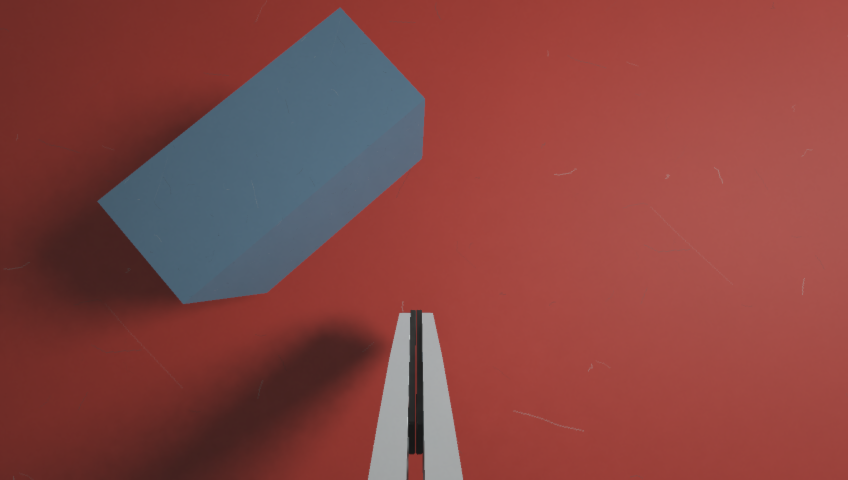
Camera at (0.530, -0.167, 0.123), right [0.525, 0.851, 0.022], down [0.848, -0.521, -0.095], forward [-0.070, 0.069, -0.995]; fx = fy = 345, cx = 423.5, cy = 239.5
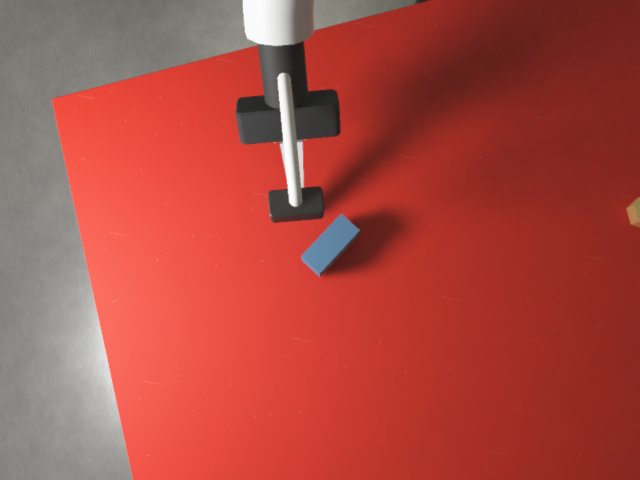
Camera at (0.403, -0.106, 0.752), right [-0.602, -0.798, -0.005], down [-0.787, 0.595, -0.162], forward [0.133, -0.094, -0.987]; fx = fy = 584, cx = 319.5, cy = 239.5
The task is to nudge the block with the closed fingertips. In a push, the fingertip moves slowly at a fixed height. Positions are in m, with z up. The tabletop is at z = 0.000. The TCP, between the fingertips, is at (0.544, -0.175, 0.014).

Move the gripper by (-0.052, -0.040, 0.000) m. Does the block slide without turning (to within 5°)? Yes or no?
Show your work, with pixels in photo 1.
The push goes from (416, 326) to (219, 251).
In photo 1, it goes mostly left.
The center of mass is at (297, 174). Projected to the push's height, it's at (305, 181).
The push's line passes below the center of mass.
Pushing left, below the center of mass, turns it clockwise.
Answer: No

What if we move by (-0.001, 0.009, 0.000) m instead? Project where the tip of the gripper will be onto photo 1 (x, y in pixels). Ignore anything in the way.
(439, 307)

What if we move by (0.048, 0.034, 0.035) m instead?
(679, 468)

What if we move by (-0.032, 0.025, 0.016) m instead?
(434, 186)
